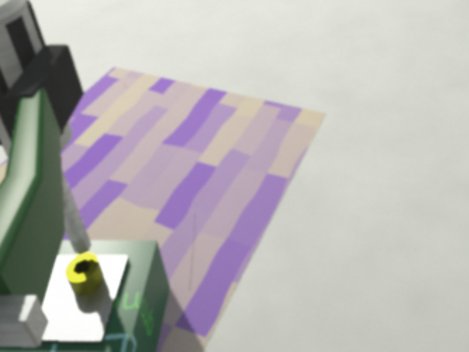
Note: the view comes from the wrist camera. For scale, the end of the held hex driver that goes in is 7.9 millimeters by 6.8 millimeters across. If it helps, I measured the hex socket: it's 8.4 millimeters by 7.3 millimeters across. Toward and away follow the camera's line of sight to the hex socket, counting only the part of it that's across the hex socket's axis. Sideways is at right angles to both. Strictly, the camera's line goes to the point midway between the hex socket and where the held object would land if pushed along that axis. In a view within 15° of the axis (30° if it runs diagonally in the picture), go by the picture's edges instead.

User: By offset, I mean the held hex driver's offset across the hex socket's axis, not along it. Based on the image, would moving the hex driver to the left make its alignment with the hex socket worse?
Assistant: No

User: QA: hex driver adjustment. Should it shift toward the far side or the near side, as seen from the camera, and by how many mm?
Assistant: Near side, 4.6 mm

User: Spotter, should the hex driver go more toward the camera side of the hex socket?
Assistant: Yes

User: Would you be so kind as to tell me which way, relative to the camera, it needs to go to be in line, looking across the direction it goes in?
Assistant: Toward the camera
